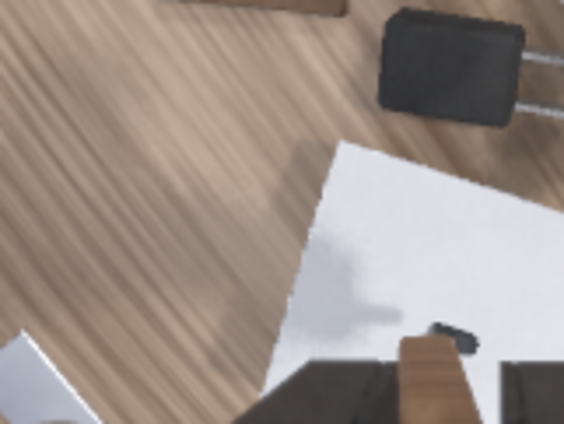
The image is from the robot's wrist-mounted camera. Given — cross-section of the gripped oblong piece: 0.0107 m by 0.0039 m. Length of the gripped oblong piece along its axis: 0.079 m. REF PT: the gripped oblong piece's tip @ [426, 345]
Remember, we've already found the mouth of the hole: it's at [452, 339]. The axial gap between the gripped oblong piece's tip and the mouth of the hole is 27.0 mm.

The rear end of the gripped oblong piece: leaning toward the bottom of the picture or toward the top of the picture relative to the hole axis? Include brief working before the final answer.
Tip at [426, 345]
50 mm back along its center line: [438, 412]
If it were straight, that would be at [403, 401]
The difference has a component of 11.7 px toward the bottom of the picture
At about 7.48 px/mm, that's 11.7 / 7.48 = 1.6 mm
Its rear end leans asin(1.6 / 50) = 2° that way, so its tip points toward the top of the picture
Answer: down
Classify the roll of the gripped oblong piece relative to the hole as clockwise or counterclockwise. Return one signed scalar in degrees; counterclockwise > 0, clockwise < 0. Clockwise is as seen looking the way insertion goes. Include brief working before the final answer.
Across its tip, its midline runs from [398, 345] to [454, 345]
Matched to the hole, that would run from [400, 337] to [453, 353]
So it's rolled about 18° counterclockwise
Answer: 18
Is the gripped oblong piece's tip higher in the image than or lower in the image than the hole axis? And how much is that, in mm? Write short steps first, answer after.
Tip at [426, 345], hole at [452, 339]
Gap along the axis ≈ 27.0 mm
Pushed straight in, it lands at [434, 327]
Its miss has a component of 11.9 px toward the top of the picture
Scale that way ≈ 4.49 px/mm
Offset = 11.9 / 4.49 = 2.7 mm
Answer: higher, 2.7 mm
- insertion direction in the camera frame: [-0.01, -0.08, 1.00]
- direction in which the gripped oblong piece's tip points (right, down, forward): [-0.10, -0.12, 0.99]
